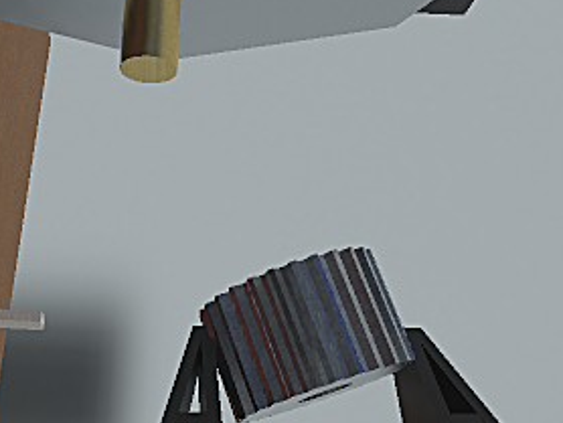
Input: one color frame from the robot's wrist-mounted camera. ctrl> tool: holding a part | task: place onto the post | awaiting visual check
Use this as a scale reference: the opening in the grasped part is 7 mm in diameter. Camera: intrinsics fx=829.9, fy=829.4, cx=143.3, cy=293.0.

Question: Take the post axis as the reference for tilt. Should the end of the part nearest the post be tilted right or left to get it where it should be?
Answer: right
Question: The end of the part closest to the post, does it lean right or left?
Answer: It leans left.
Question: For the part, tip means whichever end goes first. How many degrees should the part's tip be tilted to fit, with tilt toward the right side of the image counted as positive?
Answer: 21°
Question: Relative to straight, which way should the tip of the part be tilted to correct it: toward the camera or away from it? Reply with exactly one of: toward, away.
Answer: toward
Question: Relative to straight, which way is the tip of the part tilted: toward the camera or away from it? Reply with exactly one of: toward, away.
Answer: away
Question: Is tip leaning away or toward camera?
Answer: away
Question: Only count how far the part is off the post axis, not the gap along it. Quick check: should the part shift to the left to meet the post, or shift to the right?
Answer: It should shift to the left.
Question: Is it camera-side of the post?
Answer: No.
